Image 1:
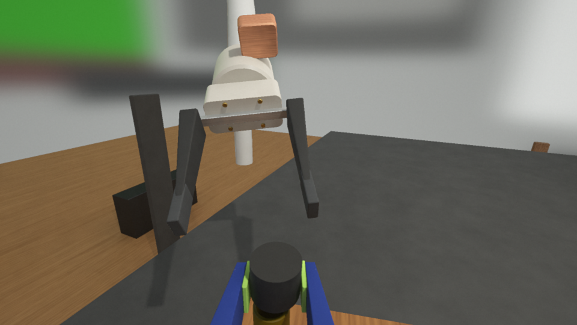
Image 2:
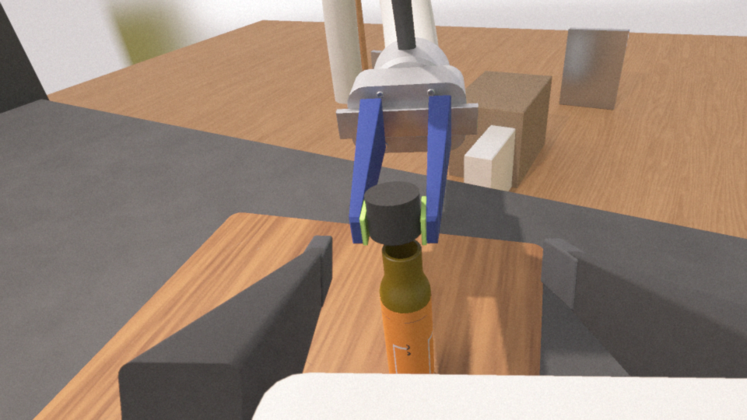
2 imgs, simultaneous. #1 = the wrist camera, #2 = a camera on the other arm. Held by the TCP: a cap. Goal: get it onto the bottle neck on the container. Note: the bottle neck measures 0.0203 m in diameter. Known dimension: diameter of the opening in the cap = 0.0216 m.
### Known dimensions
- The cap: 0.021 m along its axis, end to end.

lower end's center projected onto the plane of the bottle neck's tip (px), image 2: (397, 248)
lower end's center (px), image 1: (275, 290)
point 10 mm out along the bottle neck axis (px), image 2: (400, 232)
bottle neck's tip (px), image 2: (401, 248)
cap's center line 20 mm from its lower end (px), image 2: (391, 195)
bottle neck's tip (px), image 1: (271, 304)

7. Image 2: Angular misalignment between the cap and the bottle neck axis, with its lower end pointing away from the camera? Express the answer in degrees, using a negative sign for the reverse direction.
-6

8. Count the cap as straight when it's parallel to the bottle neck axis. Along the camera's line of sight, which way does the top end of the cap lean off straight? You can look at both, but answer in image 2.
Away from the camera
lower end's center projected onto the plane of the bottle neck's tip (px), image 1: (275, 305)
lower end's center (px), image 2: (395, 231)
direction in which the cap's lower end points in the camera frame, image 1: [-0.04, 0.91, 0.42]
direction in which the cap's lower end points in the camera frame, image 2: [0.11, 0.88, 0.46]
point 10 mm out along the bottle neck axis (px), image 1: (271, 290)
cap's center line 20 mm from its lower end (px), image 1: (276, 261)
